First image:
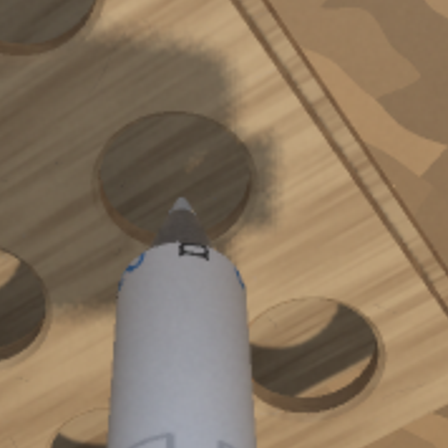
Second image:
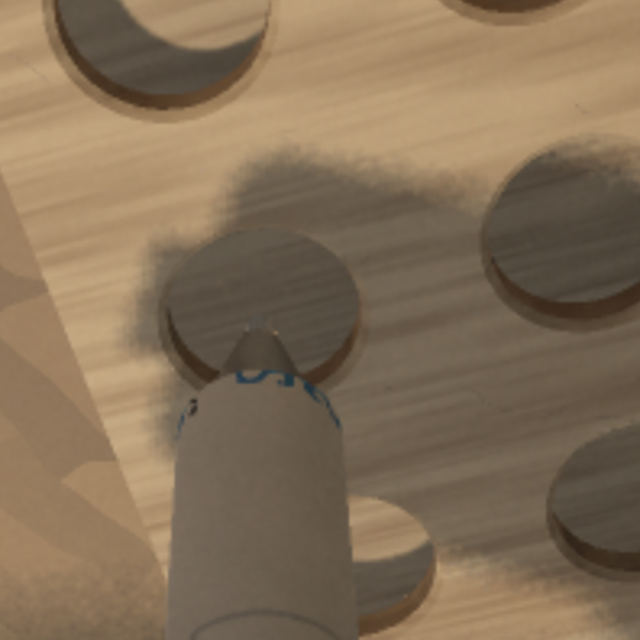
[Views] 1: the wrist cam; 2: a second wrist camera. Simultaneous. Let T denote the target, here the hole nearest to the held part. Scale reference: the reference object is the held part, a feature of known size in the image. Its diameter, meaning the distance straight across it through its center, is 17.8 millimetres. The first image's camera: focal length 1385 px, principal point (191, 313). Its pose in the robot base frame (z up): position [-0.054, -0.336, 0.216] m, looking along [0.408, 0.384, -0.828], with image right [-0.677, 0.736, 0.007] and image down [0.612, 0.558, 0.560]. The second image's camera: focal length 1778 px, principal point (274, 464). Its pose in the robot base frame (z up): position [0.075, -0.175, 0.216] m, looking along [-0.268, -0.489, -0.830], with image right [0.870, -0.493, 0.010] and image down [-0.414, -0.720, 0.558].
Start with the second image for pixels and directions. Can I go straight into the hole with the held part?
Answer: Yes. It's lined up and straight, so guide it straight in.
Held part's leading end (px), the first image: (181, 202)
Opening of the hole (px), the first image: (174, 187)
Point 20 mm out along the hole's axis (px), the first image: (174, 256)
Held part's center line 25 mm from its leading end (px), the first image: (181, 292)
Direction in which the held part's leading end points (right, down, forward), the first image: [-0.01, -0.56, 0.83]
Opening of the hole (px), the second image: (264, 320)
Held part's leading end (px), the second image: (258, 321)
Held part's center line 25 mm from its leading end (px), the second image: (259, 435)
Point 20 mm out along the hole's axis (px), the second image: (264, 409)
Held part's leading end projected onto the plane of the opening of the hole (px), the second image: (258, 310)
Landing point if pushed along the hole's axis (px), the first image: (181, 194)
